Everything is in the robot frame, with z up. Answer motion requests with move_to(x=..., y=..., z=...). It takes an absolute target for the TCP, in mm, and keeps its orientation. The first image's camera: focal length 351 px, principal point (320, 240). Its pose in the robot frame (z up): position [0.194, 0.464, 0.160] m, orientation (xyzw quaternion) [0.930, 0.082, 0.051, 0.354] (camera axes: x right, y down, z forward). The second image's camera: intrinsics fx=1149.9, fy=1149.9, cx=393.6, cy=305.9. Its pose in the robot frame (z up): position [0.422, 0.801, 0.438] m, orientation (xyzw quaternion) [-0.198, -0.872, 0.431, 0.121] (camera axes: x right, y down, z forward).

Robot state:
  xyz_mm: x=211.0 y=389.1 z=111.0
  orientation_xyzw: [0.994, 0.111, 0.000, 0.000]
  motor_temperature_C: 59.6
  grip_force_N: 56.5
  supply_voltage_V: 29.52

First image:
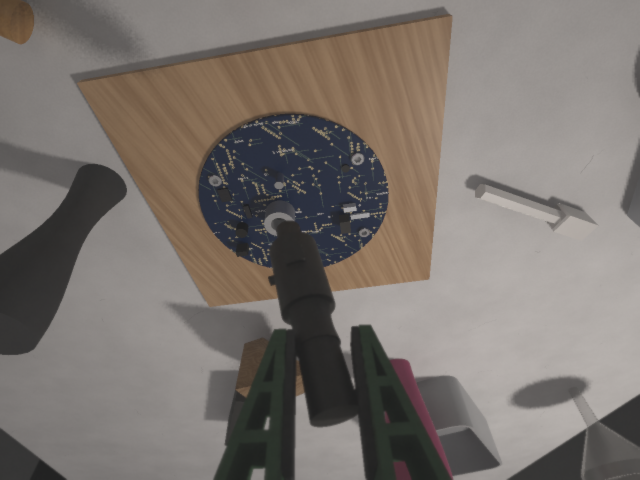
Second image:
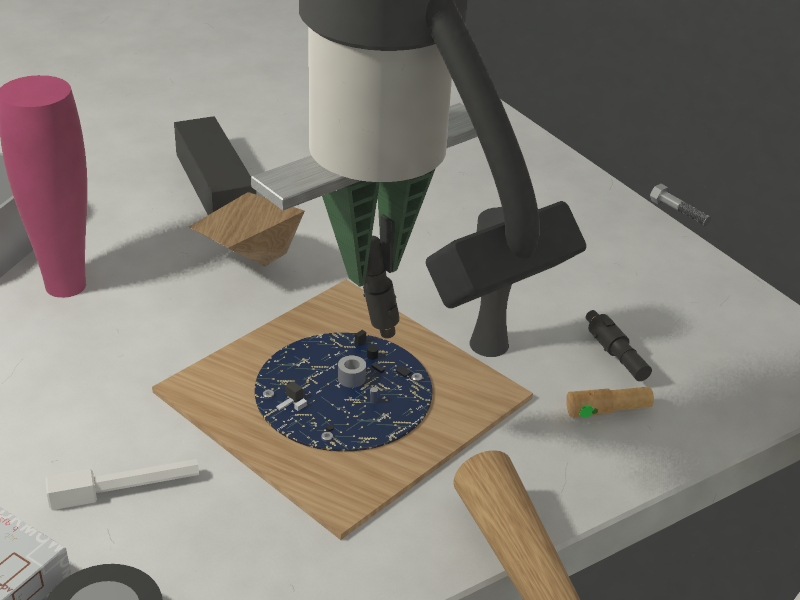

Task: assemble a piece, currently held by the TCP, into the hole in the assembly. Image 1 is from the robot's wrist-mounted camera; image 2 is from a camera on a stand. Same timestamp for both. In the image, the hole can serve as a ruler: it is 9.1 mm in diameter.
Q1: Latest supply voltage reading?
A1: 29.52 V
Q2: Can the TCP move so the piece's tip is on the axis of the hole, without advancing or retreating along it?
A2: move_to(x=210.5, y=346.1, z=111.0)
